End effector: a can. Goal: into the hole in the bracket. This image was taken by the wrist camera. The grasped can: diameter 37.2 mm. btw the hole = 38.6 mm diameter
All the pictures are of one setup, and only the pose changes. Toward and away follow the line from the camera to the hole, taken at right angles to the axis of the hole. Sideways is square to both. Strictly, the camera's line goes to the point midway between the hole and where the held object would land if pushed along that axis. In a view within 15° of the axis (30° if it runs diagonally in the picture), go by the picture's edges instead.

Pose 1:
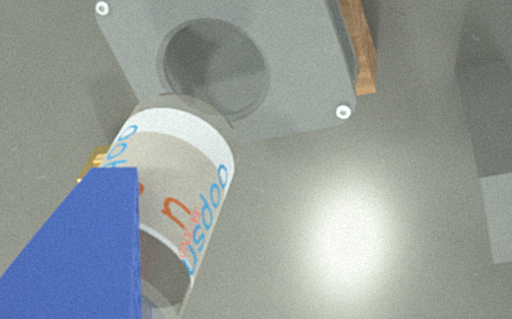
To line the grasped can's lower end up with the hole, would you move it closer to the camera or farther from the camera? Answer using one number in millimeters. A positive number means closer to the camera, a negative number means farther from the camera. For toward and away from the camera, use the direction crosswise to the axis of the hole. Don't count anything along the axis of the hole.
7.4

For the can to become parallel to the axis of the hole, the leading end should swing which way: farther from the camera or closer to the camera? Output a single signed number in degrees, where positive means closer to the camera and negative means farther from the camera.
-6

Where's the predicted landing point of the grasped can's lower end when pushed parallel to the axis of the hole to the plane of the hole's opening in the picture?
(210, 92)

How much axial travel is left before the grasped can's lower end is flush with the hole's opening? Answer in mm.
31.0 mm

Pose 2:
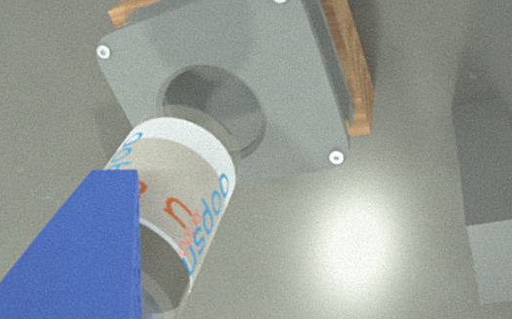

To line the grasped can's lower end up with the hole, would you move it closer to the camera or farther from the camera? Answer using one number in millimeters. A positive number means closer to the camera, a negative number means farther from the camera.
-2.4

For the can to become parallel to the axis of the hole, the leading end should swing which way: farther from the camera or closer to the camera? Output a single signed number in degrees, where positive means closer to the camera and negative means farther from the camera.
0

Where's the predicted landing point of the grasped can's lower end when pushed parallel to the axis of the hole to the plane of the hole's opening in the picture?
(211, 111)

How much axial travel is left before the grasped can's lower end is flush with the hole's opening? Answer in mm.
26.5 mm

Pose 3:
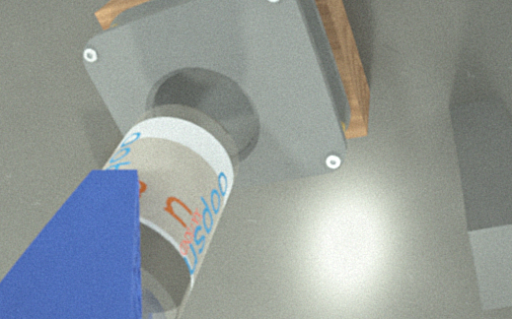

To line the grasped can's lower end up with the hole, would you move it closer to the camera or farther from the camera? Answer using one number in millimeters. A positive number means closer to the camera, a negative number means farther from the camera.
0.0

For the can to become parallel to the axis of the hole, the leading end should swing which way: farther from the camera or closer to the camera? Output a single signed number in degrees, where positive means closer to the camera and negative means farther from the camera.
0

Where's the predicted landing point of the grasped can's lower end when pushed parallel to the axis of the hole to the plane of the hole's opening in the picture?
(201, 121)

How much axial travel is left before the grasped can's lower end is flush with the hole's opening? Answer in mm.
18.9 mm

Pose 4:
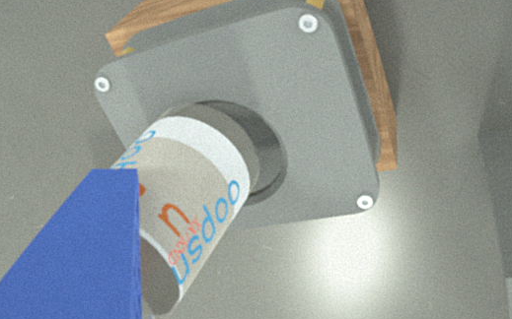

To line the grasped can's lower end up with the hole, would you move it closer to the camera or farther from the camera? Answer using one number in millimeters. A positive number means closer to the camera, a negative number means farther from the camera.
-2.3

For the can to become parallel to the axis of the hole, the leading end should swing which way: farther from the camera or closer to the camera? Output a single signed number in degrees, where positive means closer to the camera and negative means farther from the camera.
-6

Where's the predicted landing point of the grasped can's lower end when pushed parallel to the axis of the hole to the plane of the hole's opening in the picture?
(210, 145)

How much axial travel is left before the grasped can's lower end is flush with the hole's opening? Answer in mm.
3.3 mm

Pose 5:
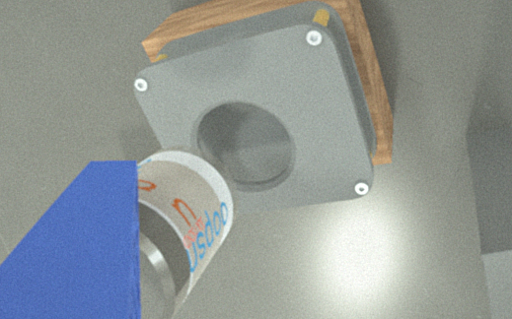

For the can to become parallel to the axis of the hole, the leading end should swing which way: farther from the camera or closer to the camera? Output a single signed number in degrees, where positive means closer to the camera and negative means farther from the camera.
18

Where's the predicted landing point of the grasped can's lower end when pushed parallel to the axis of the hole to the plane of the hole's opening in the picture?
(215, 143)

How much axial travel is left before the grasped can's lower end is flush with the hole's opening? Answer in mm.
34.1 mm

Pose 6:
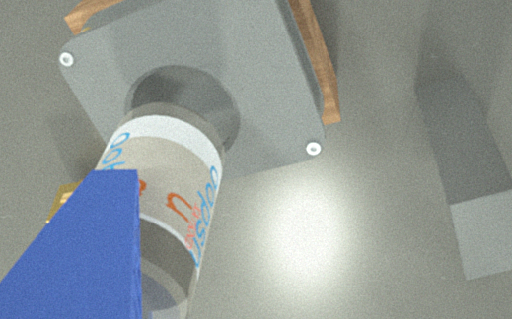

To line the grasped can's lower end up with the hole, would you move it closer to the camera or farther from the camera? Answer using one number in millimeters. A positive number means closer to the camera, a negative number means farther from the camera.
0.0

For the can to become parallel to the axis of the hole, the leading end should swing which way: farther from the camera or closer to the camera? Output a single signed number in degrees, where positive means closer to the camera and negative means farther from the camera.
0

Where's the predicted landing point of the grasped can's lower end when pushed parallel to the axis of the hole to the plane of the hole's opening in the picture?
(181, 117)

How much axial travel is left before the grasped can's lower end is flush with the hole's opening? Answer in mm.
19.2 mm

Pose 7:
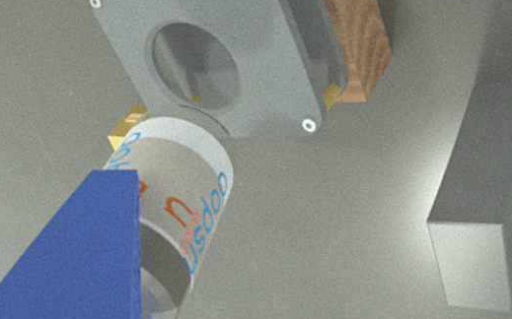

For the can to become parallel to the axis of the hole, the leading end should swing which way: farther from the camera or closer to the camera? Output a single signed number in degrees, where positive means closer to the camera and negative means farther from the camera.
16

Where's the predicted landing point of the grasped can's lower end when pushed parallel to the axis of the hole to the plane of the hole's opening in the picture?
(233, 96)

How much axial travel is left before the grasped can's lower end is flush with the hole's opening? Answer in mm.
32.5 mm

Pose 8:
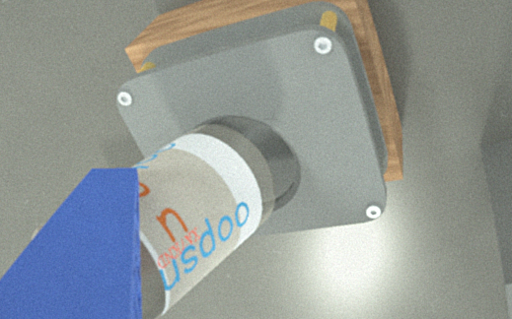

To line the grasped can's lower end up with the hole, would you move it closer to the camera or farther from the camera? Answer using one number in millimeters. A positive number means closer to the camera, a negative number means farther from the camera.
-5.5

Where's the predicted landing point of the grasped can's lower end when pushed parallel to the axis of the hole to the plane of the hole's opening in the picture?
(237, 154)

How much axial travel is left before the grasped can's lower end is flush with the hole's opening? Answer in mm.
12.5 mm
